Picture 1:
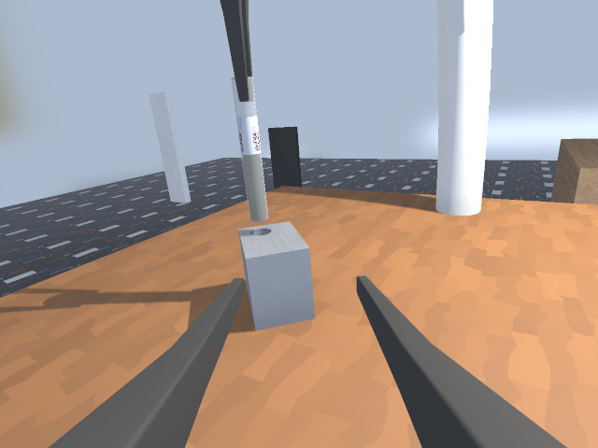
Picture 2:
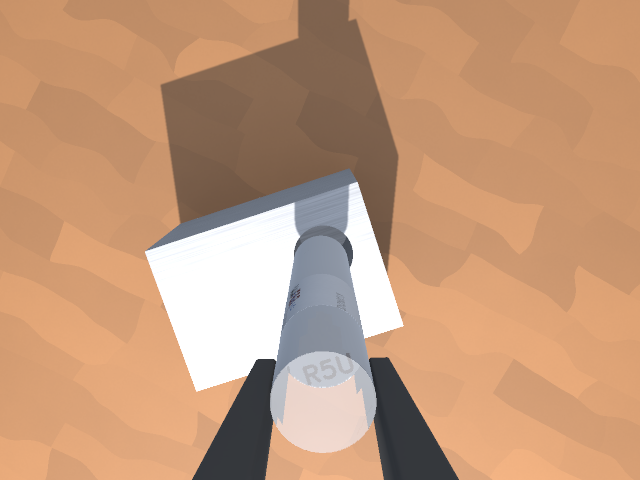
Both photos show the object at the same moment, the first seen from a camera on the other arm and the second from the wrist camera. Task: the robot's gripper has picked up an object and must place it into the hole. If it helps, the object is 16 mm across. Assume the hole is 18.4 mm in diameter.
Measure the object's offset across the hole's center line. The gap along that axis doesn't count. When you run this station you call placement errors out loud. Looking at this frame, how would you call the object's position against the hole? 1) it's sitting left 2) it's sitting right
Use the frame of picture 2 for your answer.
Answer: 1

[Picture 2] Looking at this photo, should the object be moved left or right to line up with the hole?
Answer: It should be moved right.

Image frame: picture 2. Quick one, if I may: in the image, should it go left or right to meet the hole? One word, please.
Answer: right
